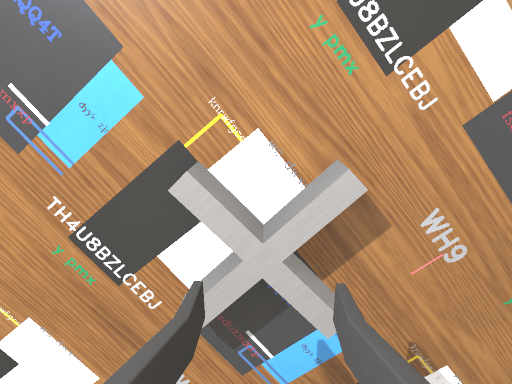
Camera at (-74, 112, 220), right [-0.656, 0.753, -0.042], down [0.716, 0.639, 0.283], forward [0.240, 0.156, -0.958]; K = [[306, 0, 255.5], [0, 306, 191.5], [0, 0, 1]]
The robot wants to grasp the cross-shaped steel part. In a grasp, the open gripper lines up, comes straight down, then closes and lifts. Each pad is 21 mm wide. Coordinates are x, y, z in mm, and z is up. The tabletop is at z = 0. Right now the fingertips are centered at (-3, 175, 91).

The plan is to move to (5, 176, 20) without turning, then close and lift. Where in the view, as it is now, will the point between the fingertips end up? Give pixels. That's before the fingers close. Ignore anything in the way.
(262, 248)

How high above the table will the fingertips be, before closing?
20 mm

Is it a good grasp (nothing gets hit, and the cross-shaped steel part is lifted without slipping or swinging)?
Yes

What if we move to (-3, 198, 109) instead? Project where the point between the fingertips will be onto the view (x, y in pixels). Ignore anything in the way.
(307, 358)

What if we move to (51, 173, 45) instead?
(214, 308)

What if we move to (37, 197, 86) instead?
(250, 366)

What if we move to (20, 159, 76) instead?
(218, 294)
